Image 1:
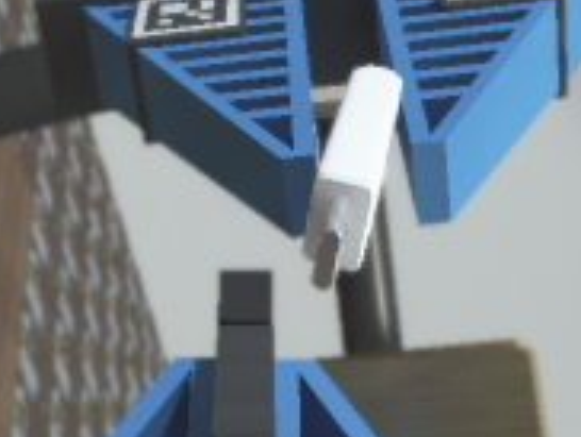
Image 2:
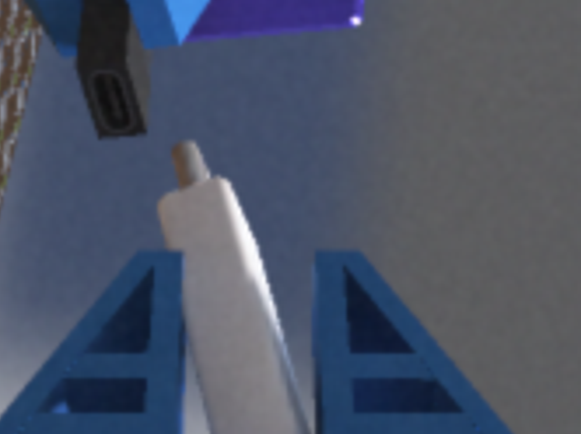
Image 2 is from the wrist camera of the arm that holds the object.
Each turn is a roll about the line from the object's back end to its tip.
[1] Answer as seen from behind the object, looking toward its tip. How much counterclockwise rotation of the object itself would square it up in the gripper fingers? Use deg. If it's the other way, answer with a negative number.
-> -15
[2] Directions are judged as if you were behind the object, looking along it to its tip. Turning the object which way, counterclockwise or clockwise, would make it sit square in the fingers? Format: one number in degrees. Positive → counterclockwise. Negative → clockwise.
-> -15
